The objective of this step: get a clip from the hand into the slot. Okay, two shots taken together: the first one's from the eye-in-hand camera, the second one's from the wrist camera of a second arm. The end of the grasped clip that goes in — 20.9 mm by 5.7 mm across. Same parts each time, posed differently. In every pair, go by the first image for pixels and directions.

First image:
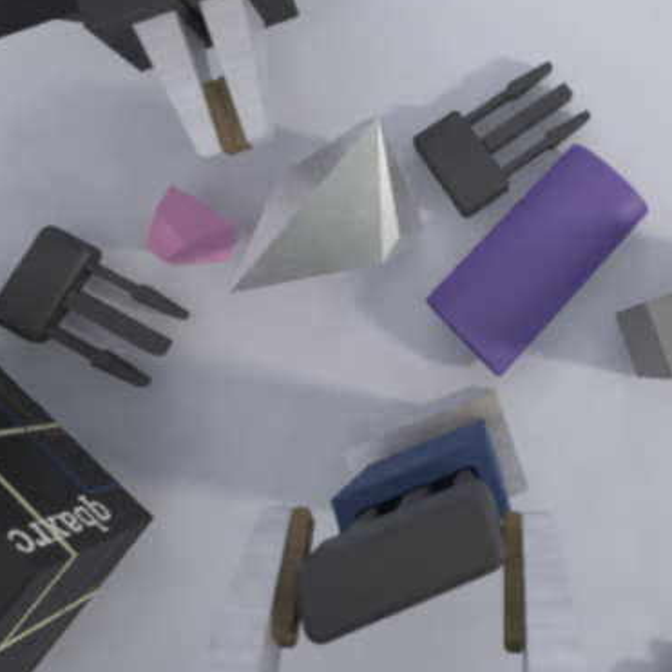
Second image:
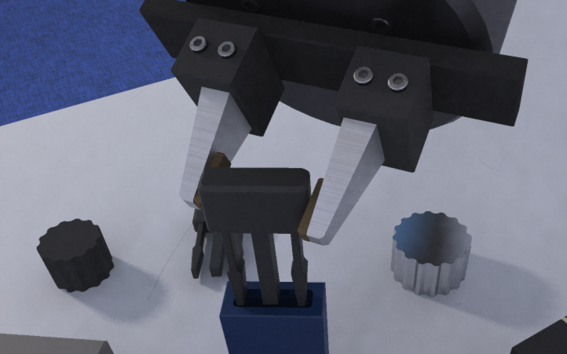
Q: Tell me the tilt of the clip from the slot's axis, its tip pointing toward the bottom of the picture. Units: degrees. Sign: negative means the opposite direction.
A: 0
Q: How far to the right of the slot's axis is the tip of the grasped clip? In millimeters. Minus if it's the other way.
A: 0.3

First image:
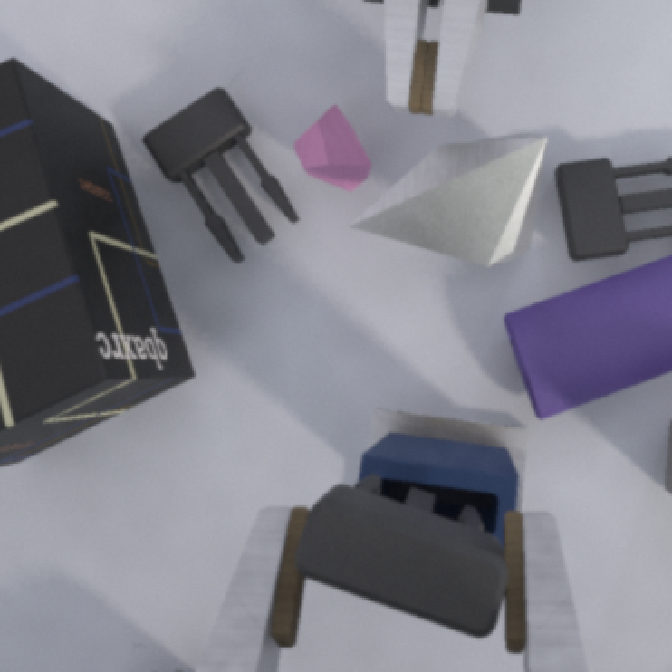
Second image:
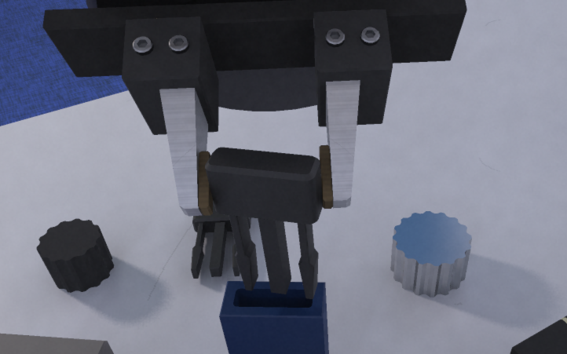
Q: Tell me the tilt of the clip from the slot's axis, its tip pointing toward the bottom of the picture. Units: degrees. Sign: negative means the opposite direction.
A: 0
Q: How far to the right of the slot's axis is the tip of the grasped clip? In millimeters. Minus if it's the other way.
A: -2.6
